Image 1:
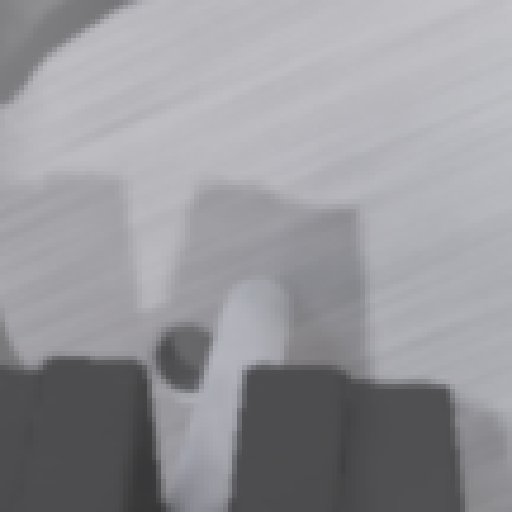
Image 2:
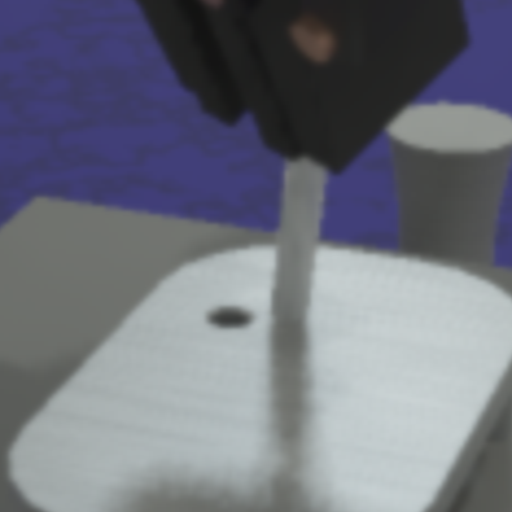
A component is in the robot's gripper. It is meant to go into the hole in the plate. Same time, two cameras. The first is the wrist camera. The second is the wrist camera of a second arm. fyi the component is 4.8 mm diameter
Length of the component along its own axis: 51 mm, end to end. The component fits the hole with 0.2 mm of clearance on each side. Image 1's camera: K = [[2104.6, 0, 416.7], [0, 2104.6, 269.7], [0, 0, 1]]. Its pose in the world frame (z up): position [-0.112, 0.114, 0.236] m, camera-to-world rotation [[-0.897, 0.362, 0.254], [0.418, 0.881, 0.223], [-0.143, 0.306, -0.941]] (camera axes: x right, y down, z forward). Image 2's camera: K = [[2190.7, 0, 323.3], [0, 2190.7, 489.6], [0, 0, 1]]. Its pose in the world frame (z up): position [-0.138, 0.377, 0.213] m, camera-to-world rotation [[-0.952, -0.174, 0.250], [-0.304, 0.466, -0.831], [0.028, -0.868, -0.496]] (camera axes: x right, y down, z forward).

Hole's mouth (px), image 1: (188, 363)
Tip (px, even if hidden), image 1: (259, 306)
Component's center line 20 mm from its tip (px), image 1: (232, 417)
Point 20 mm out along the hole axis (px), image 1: (110, 472)
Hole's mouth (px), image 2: (230, 317)
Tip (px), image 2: (288, 316)
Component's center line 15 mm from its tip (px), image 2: (301, 208)
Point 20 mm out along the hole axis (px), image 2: (231, 164)
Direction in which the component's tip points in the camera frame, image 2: [-0.11, 0.81, 0.58]
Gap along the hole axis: 0 mm
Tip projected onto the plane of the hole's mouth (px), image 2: (288, 319)
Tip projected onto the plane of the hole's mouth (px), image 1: (260, 304)
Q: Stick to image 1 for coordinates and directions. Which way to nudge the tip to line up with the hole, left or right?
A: Left
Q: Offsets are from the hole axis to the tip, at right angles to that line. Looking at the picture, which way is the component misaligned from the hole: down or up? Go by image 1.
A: Up
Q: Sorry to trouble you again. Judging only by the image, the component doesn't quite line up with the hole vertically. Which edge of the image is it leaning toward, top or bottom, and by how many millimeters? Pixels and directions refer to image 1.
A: Top, 5 mm
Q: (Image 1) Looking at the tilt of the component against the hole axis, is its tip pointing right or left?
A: Left
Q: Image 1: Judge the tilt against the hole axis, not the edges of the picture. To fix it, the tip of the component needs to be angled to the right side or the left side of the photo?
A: It needs to be angled to the right side.
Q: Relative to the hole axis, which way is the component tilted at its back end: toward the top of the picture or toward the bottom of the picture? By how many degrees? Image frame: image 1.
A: 1° down
